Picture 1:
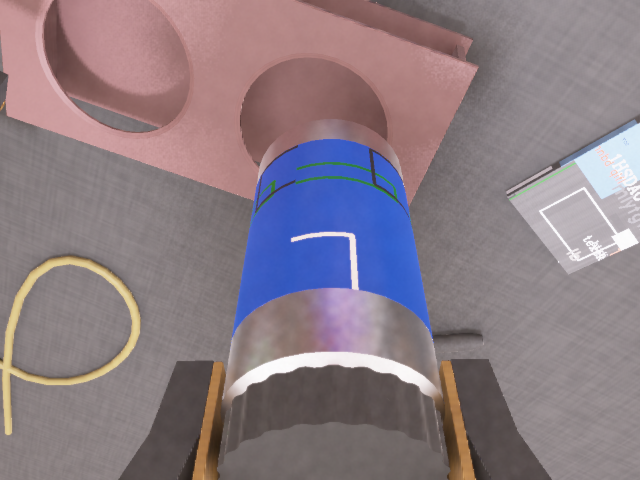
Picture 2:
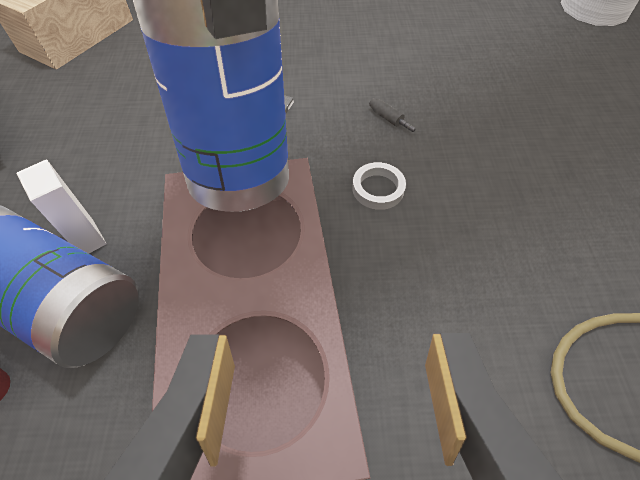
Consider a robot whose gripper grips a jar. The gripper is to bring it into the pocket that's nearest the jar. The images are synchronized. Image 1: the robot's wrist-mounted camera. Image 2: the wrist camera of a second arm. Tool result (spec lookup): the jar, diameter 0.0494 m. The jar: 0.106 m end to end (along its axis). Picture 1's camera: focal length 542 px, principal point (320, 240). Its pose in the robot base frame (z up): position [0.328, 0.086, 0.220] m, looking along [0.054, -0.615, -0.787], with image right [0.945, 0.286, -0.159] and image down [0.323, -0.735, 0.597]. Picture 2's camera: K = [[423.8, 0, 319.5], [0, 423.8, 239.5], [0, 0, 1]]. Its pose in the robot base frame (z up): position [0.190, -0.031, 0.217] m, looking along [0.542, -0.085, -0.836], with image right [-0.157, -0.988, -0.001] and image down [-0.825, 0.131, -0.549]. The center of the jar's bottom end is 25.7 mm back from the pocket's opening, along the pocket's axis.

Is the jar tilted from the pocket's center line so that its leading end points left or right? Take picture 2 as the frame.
left
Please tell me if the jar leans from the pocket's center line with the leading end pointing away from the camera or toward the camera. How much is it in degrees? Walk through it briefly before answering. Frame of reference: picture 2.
If it were straight, the jar would be seen about 42° from end-on
It's seen about 52° from end-on
Its tail end leans 52 - 42 = 10° away from the camera, so its leading end points toward the camera
=> 10° toward
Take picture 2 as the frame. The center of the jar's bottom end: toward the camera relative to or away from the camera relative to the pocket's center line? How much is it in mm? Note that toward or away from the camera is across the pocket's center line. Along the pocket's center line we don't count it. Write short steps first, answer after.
Picture 2: leading end at (239, 180), pocket at (246, 229)
Picture 1: leading end at (329, 179), pocket at (311, 133)
Let g be the gap along the axis, d the offset away from picture 2's camera, and s the offset to the right in picture 2
s ≈ 2.4 mm
In picture 2 it looks 24.2 mm out along the axis: 0.59 g + 0.81 d - 0.01 s = 24.2
In picture 1 it looks 11.5 mm across the axis (right is positive): 0.98 d + 0.18 s = 11.5
Solving: g = 25.6 mm, d = 11.3 mm
=> 11.3 mm away
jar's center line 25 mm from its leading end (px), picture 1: (330, 225)
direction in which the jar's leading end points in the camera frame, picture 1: [0.01, -0.66, 0.75]
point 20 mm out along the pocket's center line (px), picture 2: (240, 205)
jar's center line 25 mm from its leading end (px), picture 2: (231, 136)
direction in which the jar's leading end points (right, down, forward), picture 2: [0.00, 0.68, 0.73]
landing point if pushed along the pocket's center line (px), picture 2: (246, 211)
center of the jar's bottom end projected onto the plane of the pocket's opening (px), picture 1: (339, 145)
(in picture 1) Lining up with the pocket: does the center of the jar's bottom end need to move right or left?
left
